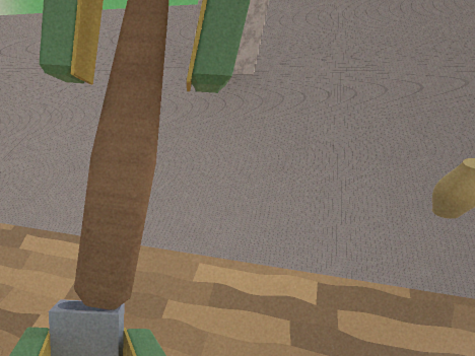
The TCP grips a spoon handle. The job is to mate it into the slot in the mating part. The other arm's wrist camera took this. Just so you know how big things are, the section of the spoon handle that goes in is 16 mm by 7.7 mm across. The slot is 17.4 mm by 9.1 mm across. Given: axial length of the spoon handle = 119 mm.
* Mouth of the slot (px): [87, 305]
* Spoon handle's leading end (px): [100, 305]
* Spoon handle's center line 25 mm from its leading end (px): [114, 216]
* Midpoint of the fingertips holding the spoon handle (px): [133, 83]
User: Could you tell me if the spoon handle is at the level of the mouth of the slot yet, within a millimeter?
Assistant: Yes
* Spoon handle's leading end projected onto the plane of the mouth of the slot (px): [100, 308]
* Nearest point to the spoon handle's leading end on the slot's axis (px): [86, 302]
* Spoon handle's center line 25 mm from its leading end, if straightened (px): [99, 214]
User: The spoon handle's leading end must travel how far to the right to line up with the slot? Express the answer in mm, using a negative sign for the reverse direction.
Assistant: -3.7
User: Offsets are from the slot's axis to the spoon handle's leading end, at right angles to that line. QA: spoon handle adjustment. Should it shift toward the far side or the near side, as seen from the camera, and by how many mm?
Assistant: Far side, 2.7 mm
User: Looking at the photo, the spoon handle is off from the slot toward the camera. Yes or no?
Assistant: Yes
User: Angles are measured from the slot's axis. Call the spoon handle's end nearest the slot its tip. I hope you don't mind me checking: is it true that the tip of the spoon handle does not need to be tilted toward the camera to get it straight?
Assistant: No
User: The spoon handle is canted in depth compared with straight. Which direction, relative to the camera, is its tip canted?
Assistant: Away from the camera
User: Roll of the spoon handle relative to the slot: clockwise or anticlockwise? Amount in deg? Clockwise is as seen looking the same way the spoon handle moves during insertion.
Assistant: 6° anticlockwise
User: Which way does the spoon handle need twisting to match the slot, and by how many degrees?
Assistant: Clockwise, 6°
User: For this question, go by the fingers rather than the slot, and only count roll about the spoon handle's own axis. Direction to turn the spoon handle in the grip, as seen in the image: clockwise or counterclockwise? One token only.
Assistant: clockwise
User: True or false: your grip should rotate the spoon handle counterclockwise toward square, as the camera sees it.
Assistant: False
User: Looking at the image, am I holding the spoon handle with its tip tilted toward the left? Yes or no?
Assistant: Yes
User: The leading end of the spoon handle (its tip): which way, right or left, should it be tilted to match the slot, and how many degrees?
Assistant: Right, 8°
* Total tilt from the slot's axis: 10°
